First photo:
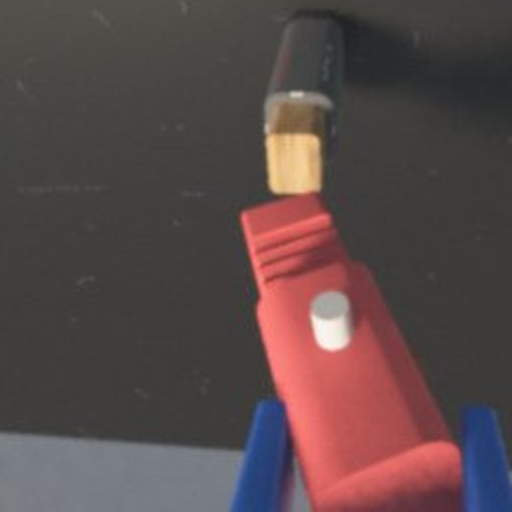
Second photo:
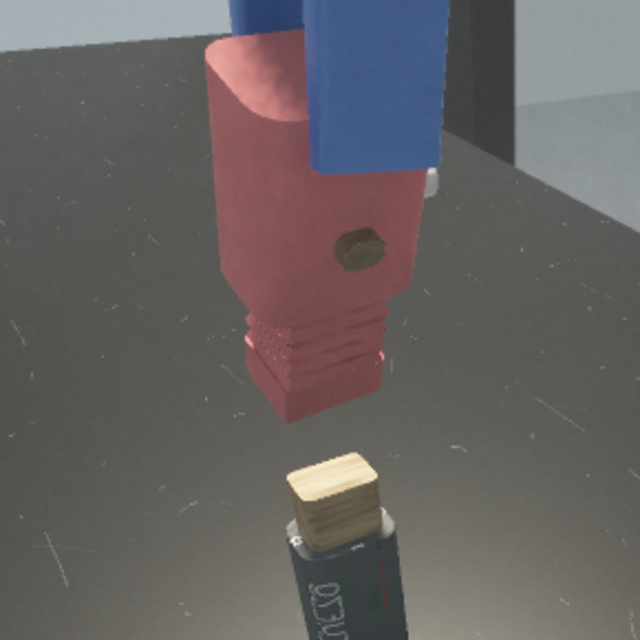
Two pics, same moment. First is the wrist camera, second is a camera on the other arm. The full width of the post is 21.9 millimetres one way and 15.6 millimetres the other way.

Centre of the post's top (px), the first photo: (294,164)
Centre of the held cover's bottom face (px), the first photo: (288,239)
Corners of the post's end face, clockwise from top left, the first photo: (266,134), (318,135), (320,193), (270,192)
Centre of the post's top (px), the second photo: (332,476)
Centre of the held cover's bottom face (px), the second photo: (314,379)
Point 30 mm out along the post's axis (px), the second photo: (315,379)
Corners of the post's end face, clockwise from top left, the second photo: (283,475), (357,451), (380,478), (304,503)
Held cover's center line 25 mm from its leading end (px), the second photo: (317,301)
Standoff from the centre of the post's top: 3.11 cm
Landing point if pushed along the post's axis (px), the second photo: (331,480)
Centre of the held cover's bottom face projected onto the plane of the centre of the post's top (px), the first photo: (300,167)
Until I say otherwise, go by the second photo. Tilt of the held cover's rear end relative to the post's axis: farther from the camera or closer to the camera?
Closer
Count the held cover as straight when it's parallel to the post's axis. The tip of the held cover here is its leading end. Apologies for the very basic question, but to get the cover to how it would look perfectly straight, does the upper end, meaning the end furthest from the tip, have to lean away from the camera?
Yes
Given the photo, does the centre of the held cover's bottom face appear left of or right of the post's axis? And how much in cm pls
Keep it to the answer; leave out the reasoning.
0.03 cm left
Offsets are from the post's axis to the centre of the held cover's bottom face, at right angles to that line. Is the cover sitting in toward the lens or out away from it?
in
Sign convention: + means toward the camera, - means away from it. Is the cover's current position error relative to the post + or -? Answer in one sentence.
The error is +.
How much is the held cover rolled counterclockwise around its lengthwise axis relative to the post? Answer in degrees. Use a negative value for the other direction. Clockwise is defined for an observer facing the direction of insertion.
7
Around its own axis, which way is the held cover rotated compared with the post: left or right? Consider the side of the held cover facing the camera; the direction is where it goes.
Right
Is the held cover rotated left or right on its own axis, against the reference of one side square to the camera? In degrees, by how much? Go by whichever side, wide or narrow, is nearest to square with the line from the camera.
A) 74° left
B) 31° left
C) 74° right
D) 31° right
D
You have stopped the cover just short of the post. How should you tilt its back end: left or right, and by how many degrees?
Left, 8°
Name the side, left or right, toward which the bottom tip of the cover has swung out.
left
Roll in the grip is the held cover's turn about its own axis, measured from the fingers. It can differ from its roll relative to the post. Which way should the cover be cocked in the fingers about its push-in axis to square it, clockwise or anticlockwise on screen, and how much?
clockwise, 7°
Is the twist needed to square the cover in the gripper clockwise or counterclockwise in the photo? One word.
clockwise
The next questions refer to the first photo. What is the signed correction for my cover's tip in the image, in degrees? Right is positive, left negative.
20°
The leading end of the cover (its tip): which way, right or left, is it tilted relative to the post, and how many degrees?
Left, 20°
